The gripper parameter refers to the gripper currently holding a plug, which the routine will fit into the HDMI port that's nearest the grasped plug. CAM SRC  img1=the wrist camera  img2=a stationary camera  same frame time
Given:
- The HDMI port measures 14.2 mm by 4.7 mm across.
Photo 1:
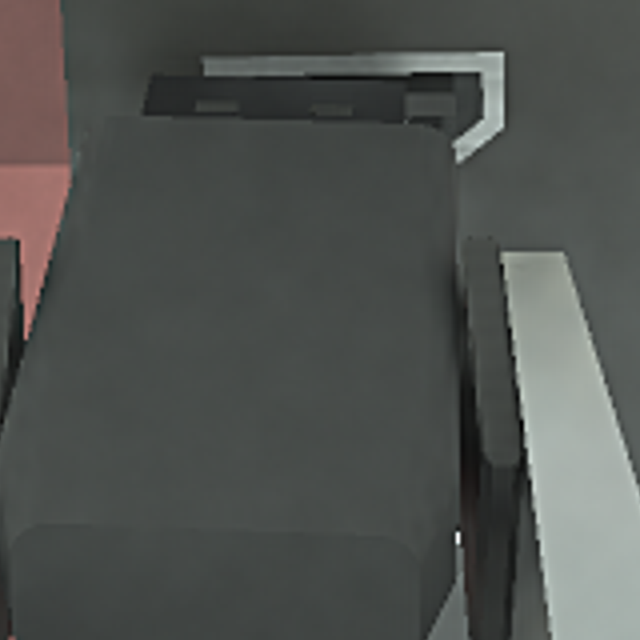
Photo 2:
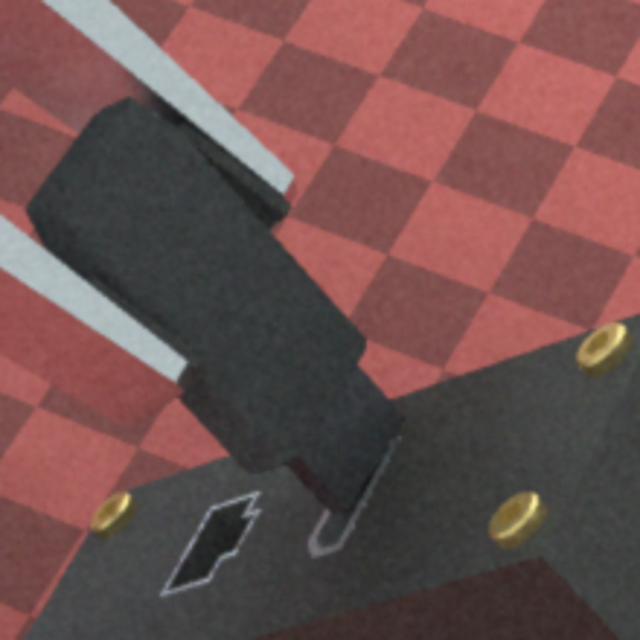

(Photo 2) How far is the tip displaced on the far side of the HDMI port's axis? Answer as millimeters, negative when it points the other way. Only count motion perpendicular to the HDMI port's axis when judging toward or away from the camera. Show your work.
Photo 2: tip at (364, 468), HDMI port at (349, 499)
Photo 1: tip at (278, 113), HDMI port at (354, 112)
Let g be the gap along the axis, d the offset away from photo 2's camera, and s the offset to the right in photo 2
s ≈ 3.4 mm
In photo 2 it looks 1.3 mm out along the axis: 0.92 g + 0.39 d = 1.3
In photo 1 it looks -4.2 mm across the axis (right is positive): -0.62 d - 0.79 s = -4.2
Solving: g = 0.4 mm, d = 2.4 mm
Answer: 2.4

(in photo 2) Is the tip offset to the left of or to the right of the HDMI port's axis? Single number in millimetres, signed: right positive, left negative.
3.4

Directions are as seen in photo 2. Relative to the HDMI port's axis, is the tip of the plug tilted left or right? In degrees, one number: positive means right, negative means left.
-2

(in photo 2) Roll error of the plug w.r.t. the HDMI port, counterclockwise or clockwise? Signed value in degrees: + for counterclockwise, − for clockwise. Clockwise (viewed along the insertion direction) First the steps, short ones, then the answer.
Across its tip, its midline runs from (335, 514) to (392, 422)
Matched to the HDMI port, that would run from (336, 514) to (391, 422)
So it's rolled about 2° clockwise
Answer: -2

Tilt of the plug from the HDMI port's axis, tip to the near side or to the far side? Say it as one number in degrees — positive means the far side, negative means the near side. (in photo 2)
-1
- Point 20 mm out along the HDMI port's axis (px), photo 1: (356, 284)
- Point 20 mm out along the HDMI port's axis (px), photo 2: (225, 371)
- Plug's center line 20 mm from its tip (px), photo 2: (243, 335)
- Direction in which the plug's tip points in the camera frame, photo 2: [0.64, 0.69, 0.32]
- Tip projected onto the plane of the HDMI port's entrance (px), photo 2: (366, 470)
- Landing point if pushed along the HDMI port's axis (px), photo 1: (278, 110)

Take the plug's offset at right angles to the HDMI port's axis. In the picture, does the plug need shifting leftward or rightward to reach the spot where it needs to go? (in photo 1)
It needs shifting rightward.

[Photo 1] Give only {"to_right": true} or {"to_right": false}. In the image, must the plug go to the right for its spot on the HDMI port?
{"to_right": true}

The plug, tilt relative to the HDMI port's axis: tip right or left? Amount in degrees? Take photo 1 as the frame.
2° right

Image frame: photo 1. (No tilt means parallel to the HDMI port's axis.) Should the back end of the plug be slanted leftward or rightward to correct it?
It should be slanted rightward.
